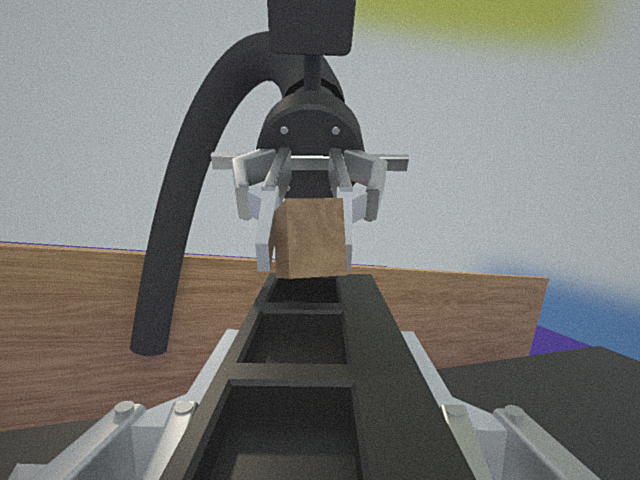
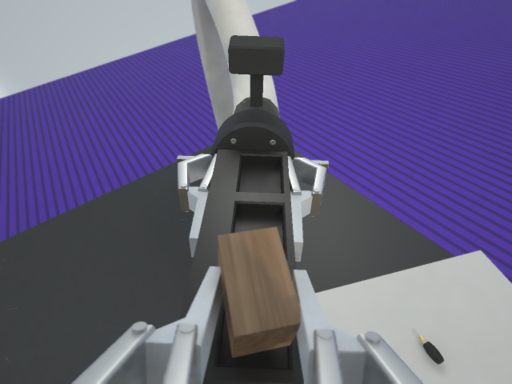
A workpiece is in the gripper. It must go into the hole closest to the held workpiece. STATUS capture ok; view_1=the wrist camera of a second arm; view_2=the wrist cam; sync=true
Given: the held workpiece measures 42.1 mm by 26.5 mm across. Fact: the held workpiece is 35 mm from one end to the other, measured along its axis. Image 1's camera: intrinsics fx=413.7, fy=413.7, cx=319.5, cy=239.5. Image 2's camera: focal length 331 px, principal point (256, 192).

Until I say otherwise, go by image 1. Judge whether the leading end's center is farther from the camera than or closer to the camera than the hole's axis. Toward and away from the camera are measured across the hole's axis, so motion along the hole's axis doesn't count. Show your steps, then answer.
Image 1: leading end at (308, 276), hole at (305, 287)
Image 2: leading end at (252, 305), hole at (255, 315)
Let g be the gap along the axis, d the offset away from image 1's camera, and s the offset to the right in image 1
s ≈ 1.7 mm
In image 1 it looks 5.4 mm out along the axis: 0.96 g + 0.26 d = 5.4
In image 2 it looks 4.5 mm out along the axis: 0.5 g - 0.87 d - 0.03 s = 4.5
Solving: g = 6.1 mm, d = -1.7 mm
Answer: Closer
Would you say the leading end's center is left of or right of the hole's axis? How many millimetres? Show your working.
Leading end at (308, 276), hole at (305, 287)
Gap along the axis ≈ 6.0 mm
Pushed straight in, it lands at (308, 288)
Its miss has a component of 3.5 px right
Scale that way ≈ 2.01 px/mm
Offset = 3.5 / 2.01 = 1.7 mm
Answer: Right, 1.7 mm
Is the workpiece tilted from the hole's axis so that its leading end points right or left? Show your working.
Leading end at (308, 276)
30 mm back along its center line: (305, 216)
If it were straight, that would be at (309, 216)
The difference has a component of 3.4 px left
At about 2.04 px/mm, that's 3.4 / 2.04 = 1.7 mm
Its rear end leans asin(1.7 / 30) = 3° that way, so its leading end points right
Answer: Right
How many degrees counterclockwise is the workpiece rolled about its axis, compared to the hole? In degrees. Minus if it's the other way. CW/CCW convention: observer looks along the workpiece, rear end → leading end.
15
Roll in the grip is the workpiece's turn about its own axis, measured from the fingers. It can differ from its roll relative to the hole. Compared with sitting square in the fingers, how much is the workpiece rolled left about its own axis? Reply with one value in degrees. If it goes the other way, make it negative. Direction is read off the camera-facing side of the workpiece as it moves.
-14
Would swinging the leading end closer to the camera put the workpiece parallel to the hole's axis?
No
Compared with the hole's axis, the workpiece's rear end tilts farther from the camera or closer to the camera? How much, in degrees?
Farther, 13°
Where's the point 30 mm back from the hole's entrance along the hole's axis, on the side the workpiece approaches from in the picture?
(305, 228)
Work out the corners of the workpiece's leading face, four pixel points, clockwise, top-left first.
(276, 277), (323, 275), (347, 275), (289, 278)
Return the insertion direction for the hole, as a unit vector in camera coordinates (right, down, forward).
[-0.01, 0.99, 0.15]
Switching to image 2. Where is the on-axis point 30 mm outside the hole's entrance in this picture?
(256, 278)
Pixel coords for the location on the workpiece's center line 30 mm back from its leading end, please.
(256, 280)
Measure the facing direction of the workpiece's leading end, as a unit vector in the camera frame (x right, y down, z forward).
[-0.07, 0.61, 0.79]
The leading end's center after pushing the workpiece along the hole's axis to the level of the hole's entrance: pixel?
(251, 311)
